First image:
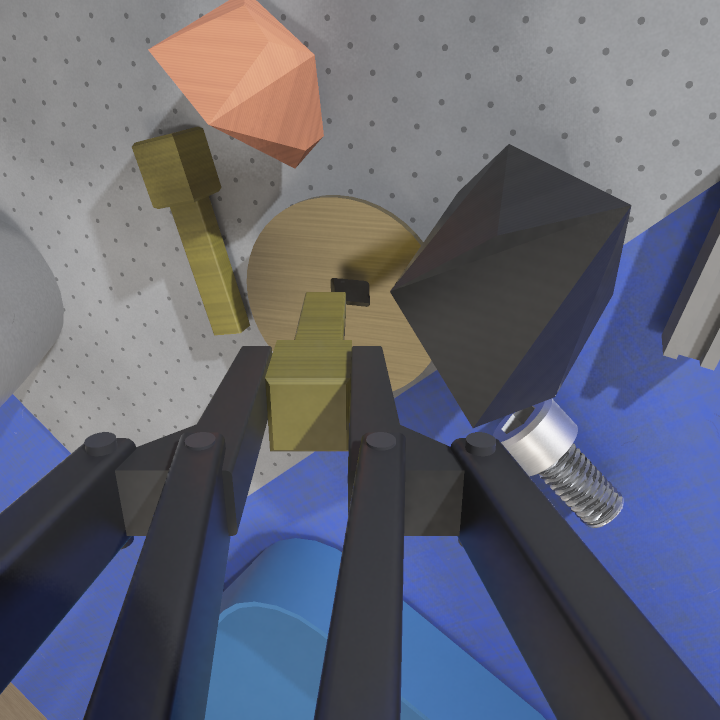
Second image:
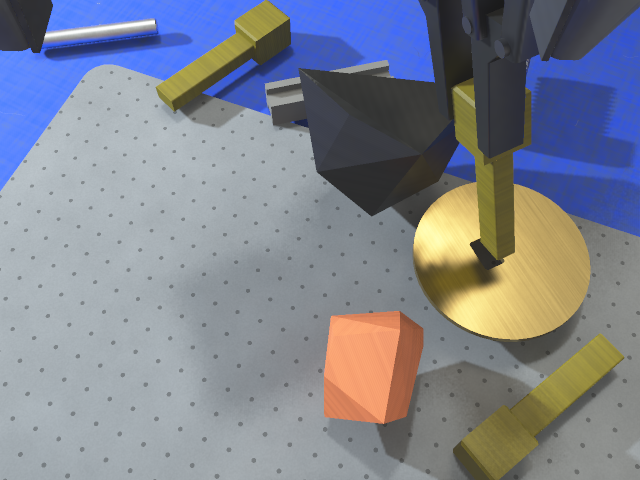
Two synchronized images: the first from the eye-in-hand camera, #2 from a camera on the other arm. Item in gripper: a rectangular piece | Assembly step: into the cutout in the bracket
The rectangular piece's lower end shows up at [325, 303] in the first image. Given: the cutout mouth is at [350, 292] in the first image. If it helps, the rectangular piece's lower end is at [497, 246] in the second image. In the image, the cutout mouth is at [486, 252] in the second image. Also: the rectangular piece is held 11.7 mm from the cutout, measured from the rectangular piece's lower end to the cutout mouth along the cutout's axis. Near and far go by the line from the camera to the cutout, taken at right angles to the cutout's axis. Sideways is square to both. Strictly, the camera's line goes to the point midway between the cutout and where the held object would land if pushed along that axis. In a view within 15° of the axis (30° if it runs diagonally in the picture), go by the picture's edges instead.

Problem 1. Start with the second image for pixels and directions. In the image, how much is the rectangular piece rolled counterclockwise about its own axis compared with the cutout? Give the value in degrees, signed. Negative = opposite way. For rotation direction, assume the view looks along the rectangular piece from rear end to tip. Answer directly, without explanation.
-2
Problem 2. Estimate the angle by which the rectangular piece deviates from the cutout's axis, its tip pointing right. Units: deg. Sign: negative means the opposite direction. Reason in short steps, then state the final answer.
Tip at [497, 246]
30 mm back along its center line: [494, 187]
If it were straight, that would be at [518, 206]
The difference has a component of 29.8 px left
At about 3.01 px/mm, that's 29.8 / 3.01 = 9.9 mm
Its rear end leans asin(9.9 / 30) = 19° that way, so its tip points right
=> +19
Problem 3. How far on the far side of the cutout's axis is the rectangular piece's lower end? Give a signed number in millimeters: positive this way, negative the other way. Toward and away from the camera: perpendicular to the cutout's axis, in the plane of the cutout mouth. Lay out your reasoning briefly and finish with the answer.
The second image: tip at [497, 246], cutout at [486, 252]
The first image: tip at [325, 303], cutout at [350, 292]
Let g be the gap along the axis, d the offset away from the second image's camera, and s the offset to the right in the second image
s ≈ 2.5 mm
In the second image it looks 3.8 mm out along the axis: 0.49 g + 0.87 d - 0.01 s = 3.8
In the first image it looks -2.7 mm across the axis (down is positive): 0.98 d - 0.2 s = -2.7
Solving: g = 11.8 mm, d = -2.2 mm
=> -2.2
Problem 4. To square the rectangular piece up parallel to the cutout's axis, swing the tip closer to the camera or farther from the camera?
Farther
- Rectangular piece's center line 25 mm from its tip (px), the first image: [321, 334]
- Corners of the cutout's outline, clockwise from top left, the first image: [330, 277], [369, 281], [370, 307], [331, 303]
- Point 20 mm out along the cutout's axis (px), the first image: [325, 317]
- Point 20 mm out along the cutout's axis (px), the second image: [498, 228]
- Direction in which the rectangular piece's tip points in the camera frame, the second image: [0.21, 0.69, 0.69]
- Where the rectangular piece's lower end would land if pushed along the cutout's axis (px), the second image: [490, 259]
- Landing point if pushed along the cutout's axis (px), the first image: [340, 290]
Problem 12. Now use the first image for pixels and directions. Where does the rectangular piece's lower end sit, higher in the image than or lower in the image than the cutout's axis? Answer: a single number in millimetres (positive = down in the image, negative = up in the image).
-2.6
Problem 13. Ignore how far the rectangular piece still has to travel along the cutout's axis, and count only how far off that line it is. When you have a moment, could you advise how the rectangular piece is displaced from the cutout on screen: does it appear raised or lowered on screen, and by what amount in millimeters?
Raised, 2.6 mm
